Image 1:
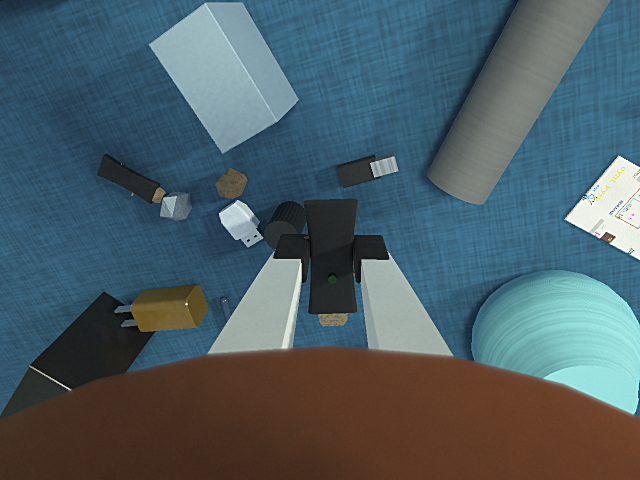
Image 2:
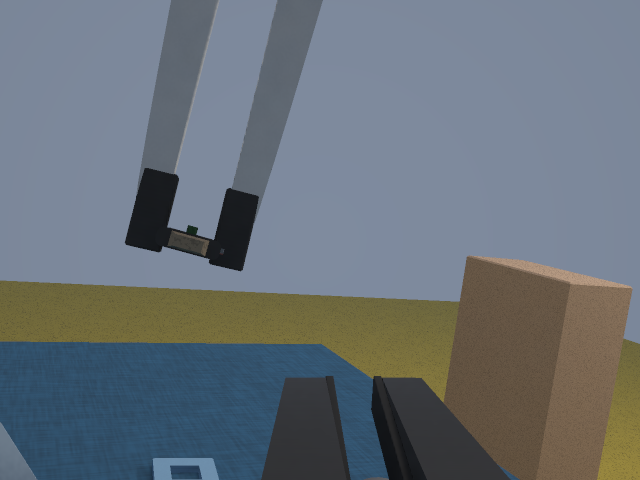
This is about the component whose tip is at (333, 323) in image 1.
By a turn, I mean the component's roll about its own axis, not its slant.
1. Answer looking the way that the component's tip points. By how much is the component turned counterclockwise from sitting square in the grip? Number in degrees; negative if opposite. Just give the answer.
2
